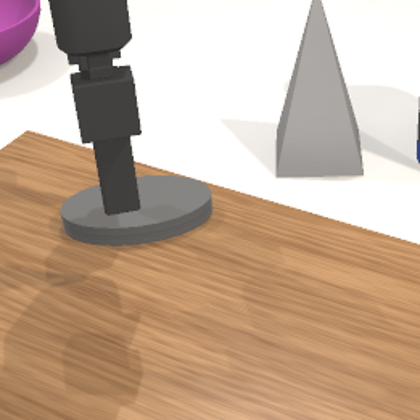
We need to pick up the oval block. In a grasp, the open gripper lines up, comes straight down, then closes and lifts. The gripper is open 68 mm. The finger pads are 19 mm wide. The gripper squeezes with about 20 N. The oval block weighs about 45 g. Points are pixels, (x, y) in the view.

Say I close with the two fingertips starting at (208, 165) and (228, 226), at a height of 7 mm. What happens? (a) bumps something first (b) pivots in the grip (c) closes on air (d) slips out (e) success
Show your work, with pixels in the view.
Way in: clear.
The fingers overlap it by 7 mm from their tips.
They meet a corner or a slope.
That's too steep for friction to hold.
Answer: d
